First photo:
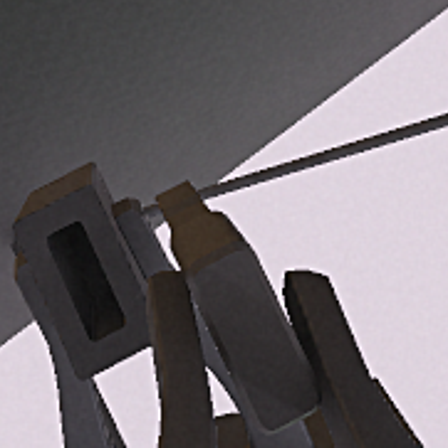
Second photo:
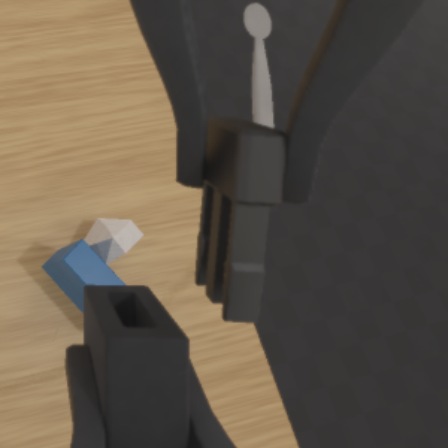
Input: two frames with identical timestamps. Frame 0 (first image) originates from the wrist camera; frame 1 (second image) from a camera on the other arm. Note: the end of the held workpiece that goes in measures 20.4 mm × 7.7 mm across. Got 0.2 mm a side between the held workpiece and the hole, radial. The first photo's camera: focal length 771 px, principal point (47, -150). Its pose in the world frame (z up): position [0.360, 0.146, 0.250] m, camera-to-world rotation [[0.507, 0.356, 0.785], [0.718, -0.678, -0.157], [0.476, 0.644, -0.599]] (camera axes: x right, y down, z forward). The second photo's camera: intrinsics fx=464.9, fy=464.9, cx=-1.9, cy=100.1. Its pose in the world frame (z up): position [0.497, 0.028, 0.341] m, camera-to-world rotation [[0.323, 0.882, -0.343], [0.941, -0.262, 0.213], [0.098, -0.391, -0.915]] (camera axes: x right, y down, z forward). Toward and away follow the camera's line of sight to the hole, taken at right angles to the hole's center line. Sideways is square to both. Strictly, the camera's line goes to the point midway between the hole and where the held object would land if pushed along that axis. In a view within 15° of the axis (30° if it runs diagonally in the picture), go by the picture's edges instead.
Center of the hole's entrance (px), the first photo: (85, 280)
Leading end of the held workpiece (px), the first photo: (192, 233)
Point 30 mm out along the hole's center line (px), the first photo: (80, 333)
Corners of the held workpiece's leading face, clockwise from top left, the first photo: (153, 197), (188, 179), (231, 269), (196, 287)
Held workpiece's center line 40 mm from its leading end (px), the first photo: (246, 324)
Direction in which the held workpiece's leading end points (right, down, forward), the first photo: [-0.01, 0.16, 0.99]
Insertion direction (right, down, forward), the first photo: [0.08, 0.26, 0.96]
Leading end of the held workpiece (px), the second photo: (223, 301)
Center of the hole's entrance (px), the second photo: (129, 308)
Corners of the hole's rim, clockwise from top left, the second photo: (105, 291), (134, 292), (159, 328), (123, 327)
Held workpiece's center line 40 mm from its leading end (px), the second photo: (238, 142)
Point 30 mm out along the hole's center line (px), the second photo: (129, 188)
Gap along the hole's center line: 2.4 mm
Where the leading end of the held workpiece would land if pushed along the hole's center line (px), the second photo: (223, 310)
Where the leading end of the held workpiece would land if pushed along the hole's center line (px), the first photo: (191, 230)

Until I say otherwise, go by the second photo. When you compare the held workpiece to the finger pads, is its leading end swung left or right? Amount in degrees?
0.0 degrees

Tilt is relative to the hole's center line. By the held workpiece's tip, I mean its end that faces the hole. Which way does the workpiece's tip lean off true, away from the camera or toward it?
Away

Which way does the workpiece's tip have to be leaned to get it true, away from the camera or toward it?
Toward

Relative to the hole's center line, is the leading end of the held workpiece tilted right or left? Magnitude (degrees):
Left, 4.2 degrees

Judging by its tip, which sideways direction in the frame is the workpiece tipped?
Left

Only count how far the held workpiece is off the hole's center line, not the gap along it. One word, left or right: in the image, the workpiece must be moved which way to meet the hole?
left

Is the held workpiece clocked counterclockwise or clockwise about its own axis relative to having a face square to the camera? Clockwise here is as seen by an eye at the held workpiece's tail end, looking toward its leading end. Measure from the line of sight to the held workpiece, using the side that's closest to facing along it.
Counterclockwise

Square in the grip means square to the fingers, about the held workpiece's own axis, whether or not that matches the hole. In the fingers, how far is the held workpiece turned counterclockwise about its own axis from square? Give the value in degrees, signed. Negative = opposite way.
25.2

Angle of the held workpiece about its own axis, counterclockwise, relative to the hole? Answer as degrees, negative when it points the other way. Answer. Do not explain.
-0.8
